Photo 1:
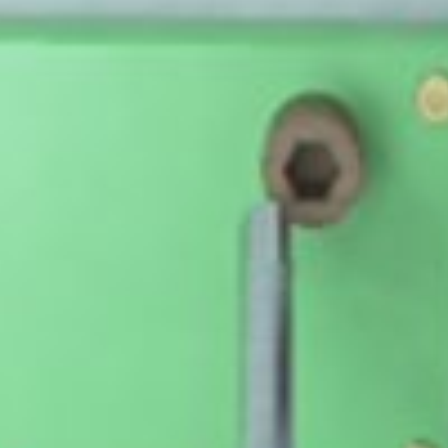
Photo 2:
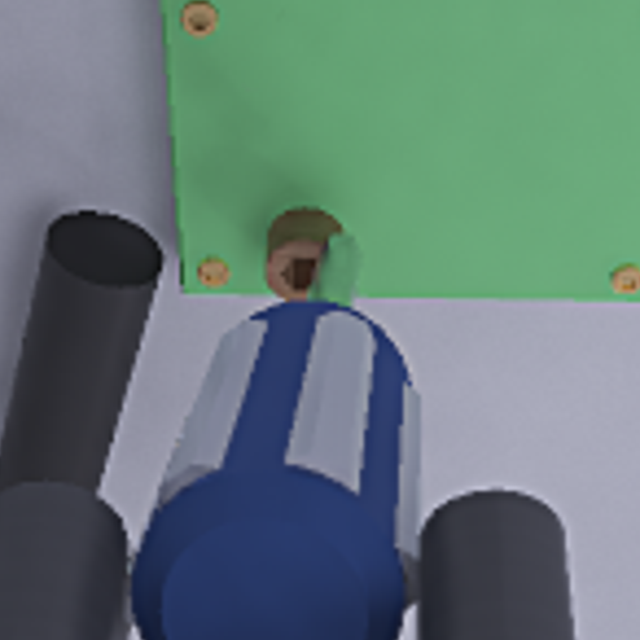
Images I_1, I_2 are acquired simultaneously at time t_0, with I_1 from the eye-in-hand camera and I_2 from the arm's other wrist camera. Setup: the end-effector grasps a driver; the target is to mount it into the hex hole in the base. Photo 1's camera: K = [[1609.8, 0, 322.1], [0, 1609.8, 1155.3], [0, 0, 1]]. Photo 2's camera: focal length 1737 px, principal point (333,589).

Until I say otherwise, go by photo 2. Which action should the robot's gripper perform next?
Tilt the driver's tail end 2.8 degrees right and 22.5 degrees farther from the camera, pivoting on its tip. Shift the driver 5 mm left and 5 mm farther from the camera. Then slide it straight in.
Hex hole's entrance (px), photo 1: (311,172)
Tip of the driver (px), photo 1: (265,221)
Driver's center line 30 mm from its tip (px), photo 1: (265,414)
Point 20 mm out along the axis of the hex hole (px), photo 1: (307,228)
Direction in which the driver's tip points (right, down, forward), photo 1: [-0.01, -0.94, 0.35]
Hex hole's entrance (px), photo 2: (304,274)
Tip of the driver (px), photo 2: (341,252)
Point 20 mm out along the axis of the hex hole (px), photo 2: (299,358)
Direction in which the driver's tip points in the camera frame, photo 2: [0.05, -0.41, 0.91]
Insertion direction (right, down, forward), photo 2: [0.02, -0.73, 0.69]
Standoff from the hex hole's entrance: 1 mm
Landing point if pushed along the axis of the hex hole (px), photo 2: (341,248)
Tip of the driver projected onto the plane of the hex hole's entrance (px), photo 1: (265,218)
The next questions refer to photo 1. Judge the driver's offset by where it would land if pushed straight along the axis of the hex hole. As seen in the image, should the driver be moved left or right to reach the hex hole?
Right
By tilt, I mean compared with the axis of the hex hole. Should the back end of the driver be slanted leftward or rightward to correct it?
It should be slanted leftward.
